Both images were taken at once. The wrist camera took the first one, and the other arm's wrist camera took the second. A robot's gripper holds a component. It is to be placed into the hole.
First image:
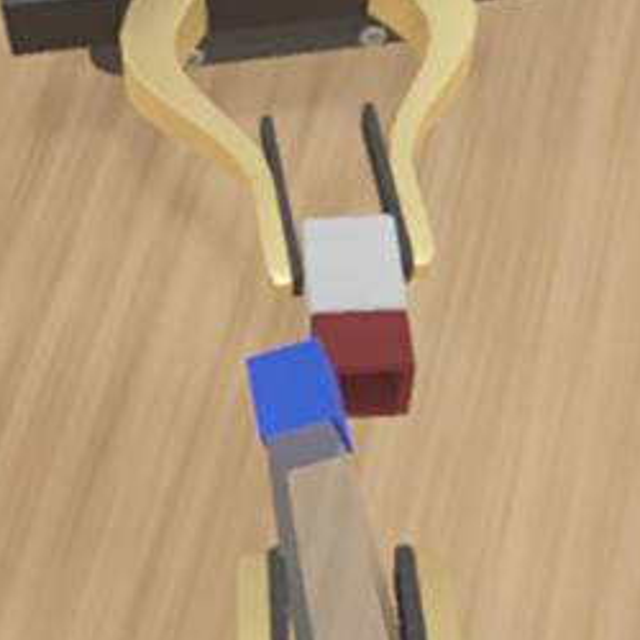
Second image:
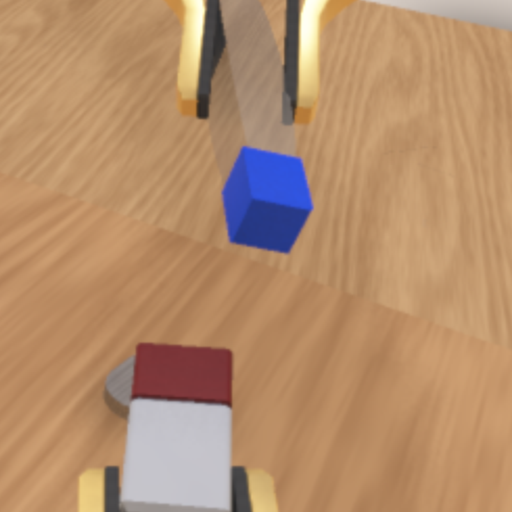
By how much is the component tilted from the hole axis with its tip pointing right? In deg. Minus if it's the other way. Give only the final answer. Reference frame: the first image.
-6.6
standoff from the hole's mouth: 9.1 mm
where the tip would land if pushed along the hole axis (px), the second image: (272, 274)
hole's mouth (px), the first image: (363, 392)
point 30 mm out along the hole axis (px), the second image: (191, 234)
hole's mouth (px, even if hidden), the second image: (182, 376)
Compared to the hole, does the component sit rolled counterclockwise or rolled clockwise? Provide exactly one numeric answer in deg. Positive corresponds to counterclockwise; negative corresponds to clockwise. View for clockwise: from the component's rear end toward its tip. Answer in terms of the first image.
+16.0
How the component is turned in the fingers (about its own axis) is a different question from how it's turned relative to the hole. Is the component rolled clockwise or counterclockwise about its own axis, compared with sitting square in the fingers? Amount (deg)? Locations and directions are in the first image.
counterclockwise, 16.0 degrees
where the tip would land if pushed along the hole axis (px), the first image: (285, 302)
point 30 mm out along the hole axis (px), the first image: (389, 606)
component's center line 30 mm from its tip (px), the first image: (342, 606)
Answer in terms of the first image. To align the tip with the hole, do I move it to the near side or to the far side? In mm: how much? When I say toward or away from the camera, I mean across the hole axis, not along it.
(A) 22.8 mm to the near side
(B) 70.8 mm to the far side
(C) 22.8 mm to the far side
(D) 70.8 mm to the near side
C
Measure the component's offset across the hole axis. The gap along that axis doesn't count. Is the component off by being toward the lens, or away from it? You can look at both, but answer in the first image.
Toward the lens, 22.8 mm.
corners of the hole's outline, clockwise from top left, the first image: (327, 374), (403, 370), (397, 410), (324, 413)
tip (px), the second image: (271, 227)
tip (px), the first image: (290, 364)
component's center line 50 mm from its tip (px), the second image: (232, 30)
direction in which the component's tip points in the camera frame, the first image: [-0.16, -0.73, 0.66]
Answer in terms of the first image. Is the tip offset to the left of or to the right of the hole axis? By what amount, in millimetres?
left, 8.9 mm
